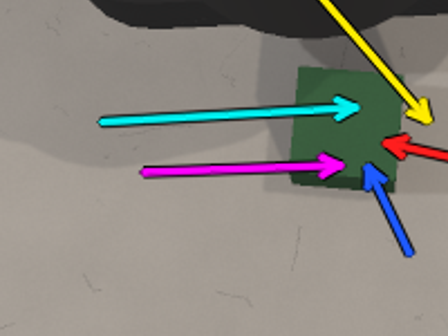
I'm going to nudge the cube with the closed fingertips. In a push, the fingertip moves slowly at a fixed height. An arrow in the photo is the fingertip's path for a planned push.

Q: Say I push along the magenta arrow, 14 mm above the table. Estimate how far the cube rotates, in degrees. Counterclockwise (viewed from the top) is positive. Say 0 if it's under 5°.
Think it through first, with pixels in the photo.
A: The push goes from (144, 172) to (339, 165).
In the photo, it goes mostly right.
The center of mass is at (347, 130).
The push's line passes below the center of mass.
Pushing right, below the center of mass, turns it counterclockwise.
Answer: 34
